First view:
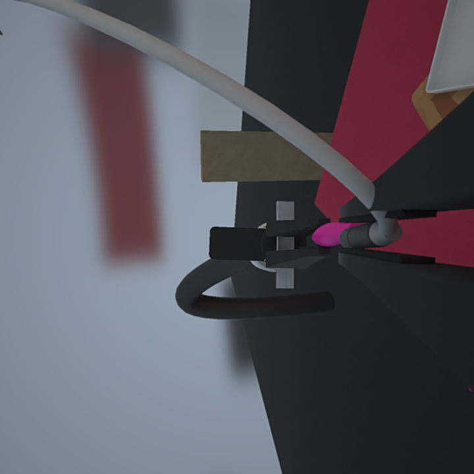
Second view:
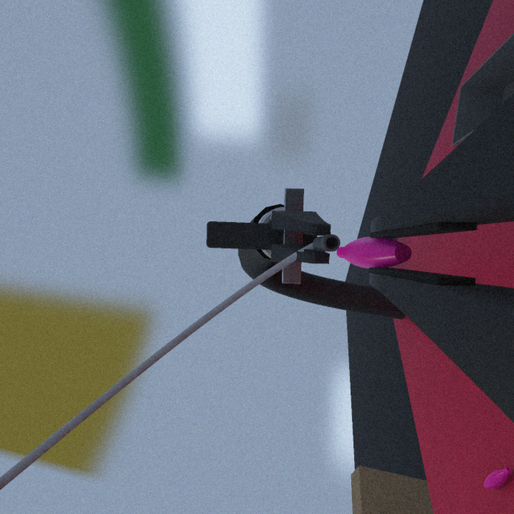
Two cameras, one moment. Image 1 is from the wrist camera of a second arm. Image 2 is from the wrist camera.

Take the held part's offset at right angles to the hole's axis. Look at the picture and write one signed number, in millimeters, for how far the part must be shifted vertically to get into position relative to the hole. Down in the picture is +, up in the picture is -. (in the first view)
+4 mm
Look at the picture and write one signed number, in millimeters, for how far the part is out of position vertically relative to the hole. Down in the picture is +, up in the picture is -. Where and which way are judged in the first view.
-4 mm
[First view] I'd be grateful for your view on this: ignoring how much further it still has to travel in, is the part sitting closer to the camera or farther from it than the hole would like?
farther
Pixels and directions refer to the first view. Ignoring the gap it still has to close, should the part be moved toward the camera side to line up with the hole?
Yes
